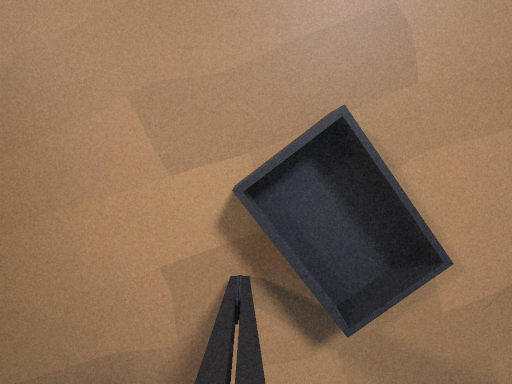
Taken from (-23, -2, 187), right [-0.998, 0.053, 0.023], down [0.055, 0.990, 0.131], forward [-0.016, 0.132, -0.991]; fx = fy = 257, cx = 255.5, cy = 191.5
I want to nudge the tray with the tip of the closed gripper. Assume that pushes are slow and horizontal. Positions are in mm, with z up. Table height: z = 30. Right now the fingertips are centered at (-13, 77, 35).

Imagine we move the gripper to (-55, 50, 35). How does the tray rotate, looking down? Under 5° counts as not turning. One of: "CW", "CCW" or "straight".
straight

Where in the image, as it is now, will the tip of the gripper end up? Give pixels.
(305, 240)
